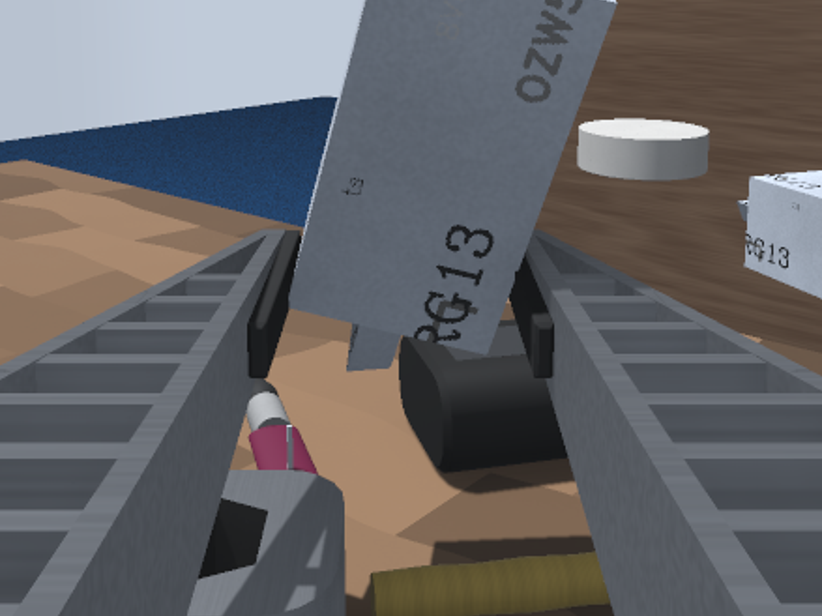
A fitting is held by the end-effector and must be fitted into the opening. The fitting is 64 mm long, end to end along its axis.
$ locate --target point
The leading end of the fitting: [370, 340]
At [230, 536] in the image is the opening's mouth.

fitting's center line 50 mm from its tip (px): [463, 41]
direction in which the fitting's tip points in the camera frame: [-0.25, 0.87, 0.42]
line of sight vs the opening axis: 59 degrees
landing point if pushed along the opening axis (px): [371, 445]

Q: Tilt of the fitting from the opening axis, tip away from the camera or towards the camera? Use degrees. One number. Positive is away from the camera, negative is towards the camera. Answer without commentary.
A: 17

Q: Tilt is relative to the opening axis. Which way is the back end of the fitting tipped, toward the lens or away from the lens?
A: Toward the lens

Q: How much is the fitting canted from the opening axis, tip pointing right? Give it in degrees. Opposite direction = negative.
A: -13

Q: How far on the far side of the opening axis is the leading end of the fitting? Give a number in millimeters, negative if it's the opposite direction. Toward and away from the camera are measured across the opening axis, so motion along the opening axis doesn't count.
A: 23

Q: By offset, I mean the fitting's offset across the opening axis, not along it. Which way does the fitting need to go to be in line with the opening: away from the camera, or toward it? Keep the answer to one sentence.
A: It needs to go toward the camera.
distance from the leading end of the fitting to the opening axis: 31 mm
